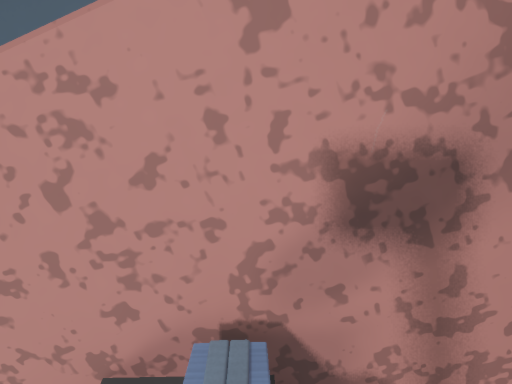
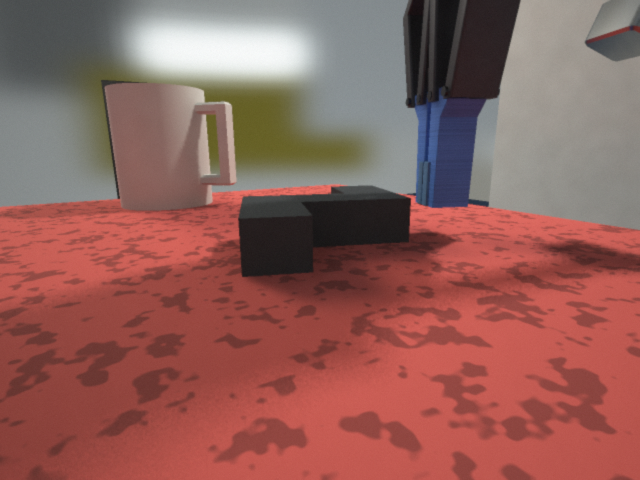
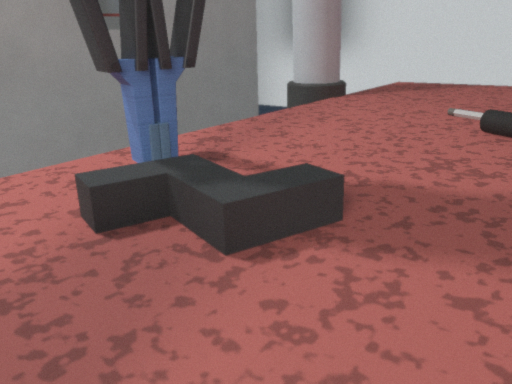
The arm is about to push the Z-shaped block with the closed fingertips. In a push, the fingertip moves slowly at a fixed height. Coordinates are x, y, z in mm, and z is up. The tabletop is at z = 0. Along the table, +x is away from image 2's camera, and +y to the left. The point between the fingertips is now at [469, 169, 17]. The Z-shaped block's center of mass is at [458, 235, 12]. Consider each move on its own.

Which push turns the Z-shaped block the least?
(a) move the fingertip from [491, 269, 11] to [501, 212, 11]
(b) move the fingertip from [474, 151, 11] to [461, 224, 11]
(b)

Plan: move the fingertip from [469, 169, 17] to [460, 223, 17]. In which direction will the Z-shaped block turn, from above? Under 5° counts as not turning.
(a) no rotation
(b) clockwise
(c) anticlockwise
a

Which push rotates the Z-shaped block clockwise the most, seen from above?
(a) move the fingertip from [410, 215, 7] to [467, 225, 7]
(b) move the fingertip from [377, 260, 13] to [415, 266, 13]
(b)

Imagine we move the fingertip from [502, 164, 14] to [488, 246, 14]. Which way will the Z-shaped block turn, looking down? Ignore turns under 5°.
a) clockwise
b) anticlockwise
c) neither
b

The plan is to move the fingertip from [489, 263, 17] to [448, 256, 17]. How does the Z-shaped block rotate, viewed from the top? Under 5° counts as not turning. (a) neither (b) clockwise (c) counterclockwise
c

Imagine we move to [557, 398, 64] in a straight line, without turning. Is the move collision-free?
No.

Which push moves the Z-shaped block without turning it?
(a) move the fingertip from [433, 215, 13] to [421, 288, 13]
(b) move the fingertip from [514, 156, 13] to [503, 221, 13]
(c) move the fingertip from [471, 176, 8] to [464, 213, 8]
(c)

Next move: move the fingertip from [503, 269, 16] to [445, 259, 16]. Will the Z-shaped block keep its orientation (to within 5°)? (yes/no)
no
